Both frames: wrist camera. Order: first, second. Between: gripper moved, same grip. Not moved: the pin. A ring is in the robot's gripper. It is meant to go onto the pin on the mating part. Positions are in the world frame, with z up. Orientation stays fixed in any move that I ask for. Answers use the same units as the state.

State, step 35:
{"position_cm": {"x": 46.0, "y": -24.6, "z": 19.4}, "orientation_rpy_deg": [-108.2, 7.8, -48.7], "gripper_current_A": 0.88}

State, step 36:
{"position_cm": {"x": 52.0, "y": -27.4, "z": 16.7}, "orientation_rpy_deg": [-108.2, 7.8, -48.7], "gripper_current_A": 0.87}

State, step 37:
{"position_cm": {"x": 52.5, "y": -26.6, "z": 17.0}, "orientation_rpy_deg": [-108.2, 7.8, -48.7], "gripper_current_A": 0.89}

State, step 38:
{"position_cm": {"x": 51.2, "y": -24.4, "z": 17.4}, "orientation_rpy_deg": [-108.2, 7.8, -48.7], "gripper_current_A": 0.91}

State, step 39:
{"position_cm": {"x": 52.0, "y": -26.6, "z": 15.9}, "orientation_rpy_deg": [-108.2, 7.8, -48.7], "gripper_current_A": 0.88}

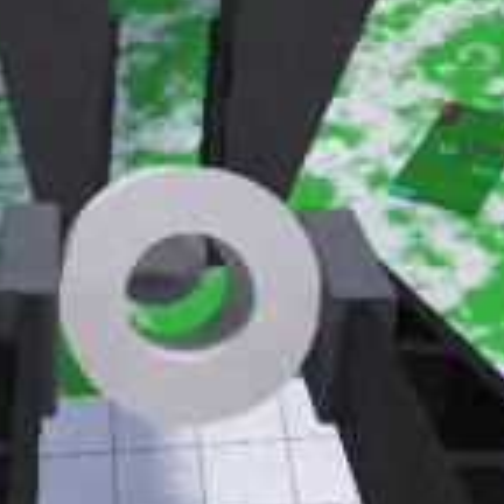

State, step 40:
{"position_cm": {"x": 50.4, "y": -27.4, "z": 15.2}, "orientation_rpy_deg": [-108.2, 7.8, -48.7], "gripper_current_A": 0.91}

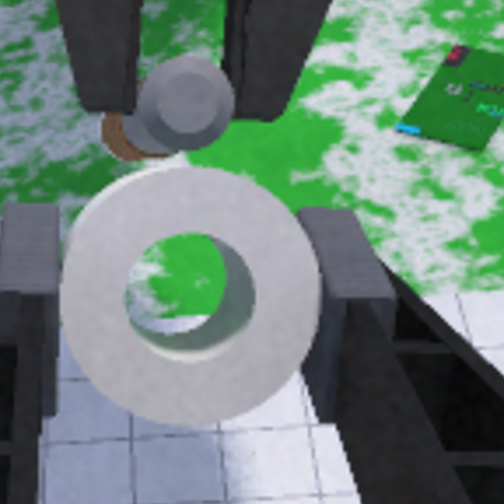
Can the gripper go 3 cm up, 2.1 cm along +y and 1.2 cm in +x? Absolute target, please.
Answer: {"x": 51.6, "y": -25.3, "z": 18.2}
